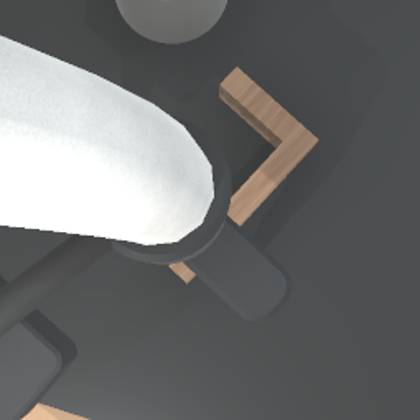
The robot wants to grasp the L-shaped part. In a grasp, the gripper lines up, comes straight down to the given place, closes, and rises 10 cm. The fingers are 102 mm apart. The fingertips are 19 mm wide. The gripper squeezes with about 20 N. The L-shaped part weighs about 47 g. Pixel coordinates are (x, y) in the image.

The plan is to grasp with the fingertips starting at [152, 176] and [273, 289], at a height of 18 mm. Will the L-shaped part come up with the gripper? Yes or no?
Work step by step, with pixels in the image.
Way in: clear.
The fingers overlap it by 11 mm from their tips.
Width at the pads: 15 mm
Once gripped, the pads press on it head-on.
Weight: about 47 g
Center of mass: [247, 175], 42 mm horizontally from the middle of where it's gripped
The pads can hold that.
Answer: Yes
